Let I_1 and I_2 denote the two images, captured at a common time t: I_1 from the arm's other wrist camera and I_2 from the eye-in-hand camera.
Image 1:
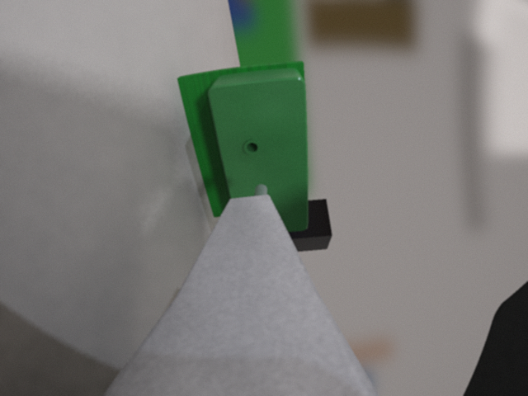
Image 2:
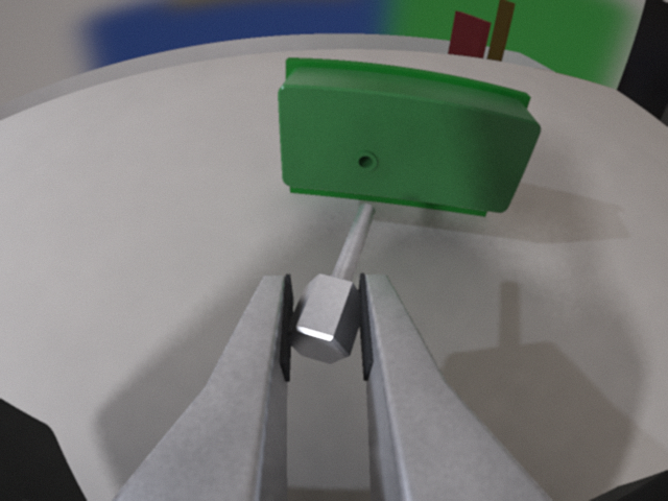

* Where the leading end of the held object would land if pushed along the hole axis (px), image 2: (371, 152)
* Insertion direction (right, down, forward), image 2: [0.12, -0.73, 0.68]
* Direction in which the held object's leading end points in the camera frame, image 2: [0.30, -0.70, 0.65]
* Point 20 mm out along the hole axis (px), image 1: (250, 175)
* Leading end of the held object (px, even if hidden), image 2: (367, 209)
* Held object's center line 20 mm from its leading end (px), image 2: (344, 271)
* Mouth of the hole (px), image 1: (252, 147)
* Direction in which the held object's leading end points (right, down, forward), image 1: [0.03, -0.47, 0.88]
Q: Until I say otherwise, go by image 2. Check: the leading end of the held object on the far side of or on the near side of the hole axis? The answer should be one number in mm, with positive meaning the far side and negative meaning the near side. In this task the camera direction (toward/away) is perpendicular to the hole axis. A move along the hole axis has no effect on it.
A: -4
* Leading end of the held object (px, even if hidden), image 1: (261, 189)
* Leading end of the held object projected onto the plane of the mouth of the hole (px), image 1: (261, 149)
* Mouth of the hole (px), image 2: (365, 162)
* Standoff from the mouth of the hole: 27 mm
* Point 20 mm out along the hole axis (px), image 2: (362, 202)
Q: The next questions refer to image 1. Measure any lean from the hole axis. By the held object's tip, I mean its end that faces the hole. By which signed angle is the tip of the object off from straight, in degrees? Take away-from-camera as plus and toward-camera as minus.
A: +10°
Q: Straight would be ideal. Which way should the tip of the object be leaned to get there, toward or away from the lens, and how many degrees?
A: Toward the lens, 10°
